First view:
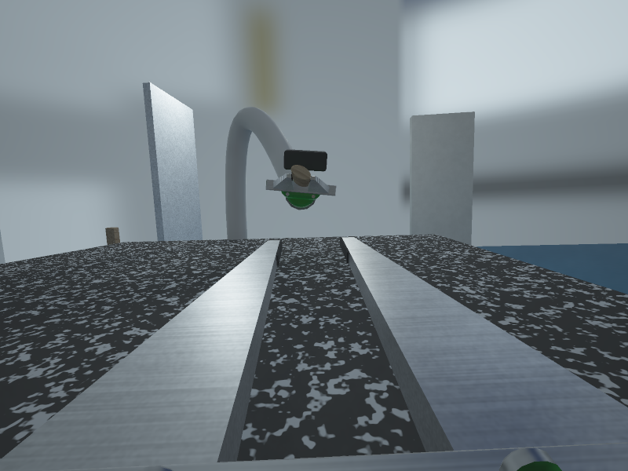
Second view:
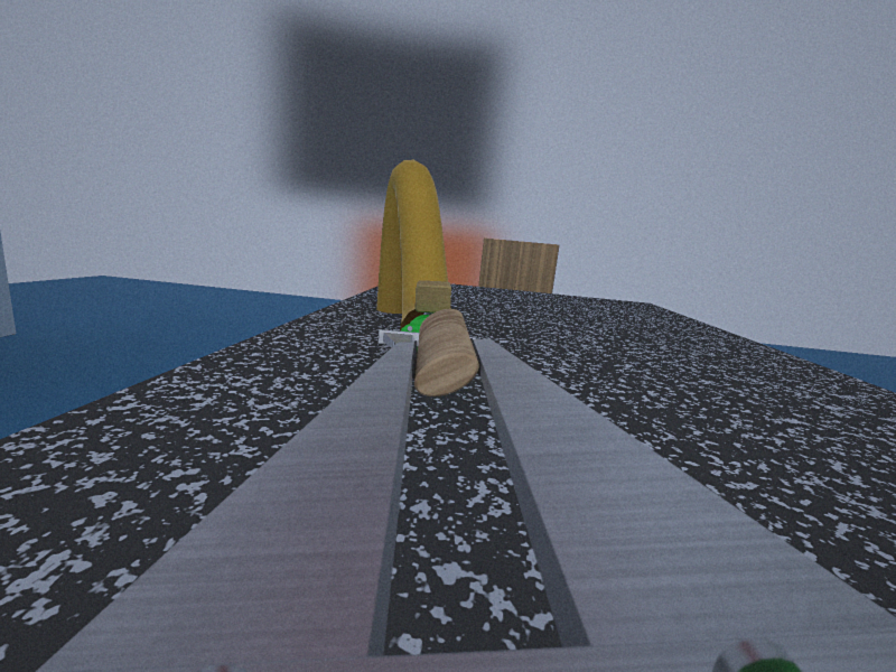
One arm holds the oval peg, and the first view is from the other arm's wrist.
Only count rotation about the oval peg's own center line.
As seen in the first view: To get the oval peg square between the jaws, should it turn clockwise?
No

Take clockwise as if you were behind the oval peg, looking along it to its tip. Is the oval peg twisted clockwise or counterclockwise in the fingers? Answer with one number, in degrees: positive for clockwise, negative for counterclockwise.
-23

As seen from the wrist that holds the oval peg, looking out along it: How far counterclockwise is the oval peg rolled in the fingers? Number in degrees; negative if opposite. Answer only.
23

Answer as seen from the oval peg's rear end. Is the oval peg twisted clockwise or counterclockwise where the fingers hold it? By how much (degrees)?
Counterclockwise, 23°
